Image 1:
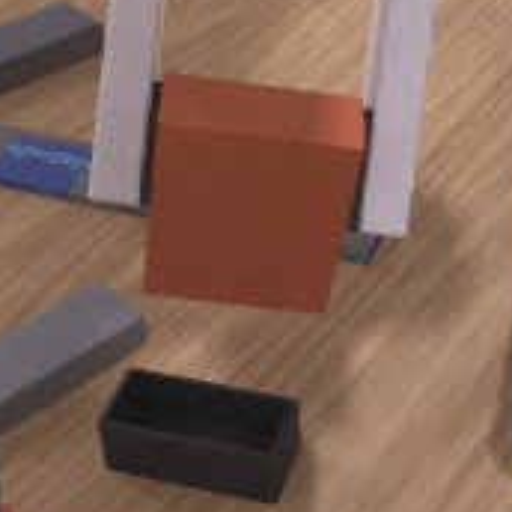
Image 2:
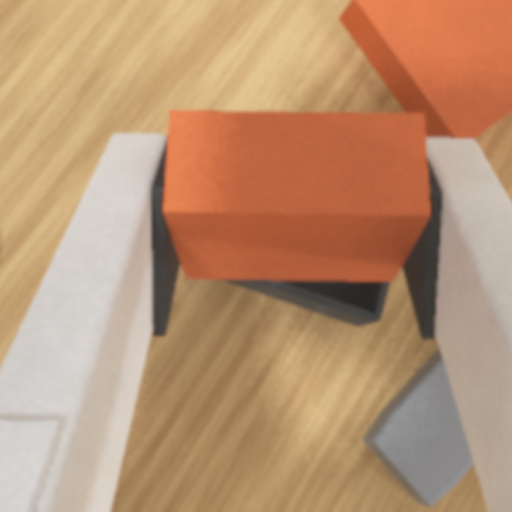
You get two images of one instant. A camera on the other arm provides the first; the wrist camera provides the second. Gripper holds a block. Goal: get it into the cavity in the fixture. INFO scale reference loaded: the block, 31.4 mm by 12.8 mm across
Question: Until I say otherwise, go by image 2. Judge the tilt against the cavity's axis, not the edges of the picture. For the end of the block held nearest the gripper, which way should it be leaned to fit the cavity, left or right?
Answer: right
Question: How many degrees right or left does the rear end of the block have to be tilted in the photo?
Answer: 10° right.
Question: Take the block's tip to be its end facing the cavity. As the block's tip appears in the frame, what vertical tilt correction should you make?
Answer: Tip tilted up
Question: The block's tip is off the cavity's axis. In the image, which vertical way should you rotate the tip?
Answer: Up
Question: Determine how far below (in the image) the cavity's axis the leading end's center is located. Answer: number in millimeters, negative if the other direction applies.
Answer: 3
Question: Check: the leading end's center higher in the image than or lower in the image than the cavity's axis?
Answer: Lower
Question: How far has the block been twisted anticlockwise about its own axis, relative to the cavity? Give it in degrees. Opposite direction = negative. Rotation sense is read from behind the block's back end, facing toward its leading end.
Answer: 16
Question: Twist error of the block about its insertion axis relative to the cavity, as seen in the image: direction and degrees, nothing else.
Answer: counterclockwise 16°
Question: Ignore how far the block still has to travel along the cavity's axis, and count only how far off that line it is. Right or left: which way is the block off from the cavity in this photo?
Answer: It's off to the left.
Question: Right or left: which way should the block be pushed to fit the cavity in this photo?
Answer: It should be pushed to the right.
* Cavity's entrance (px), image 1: (198, 410)
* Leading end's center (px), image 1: (236, 278)
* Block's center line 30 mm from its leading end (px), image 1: (257, 146)
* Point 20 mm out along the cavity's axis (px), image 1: (190, 332)
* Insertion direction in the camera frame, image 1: [0.01, 0.78, 0.63]
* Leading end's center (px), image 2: (289, 238)
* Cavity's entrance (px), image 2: (303, 250)
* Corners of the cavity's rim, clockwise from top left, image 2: (233, 187), (393, 243), (375, 313), (210, 256)
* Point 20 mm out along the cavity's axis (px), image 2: (328, 233)
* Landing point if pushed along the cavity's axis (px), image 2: (257, 262)
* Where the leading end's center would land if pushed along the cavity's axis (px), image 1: (245, 399)
